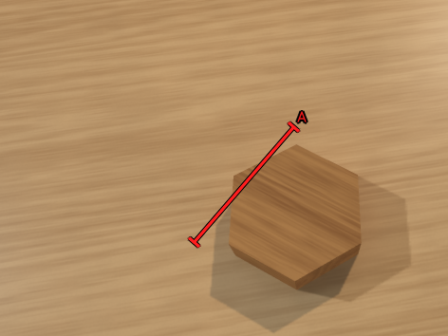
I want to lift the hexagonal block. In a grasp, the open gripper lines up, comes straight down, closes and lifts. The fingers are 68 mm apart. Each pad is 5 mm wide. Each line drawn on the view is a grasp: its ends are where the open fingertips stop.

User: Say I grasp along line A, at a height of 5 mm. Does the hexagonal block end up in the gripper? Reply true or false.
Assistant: false
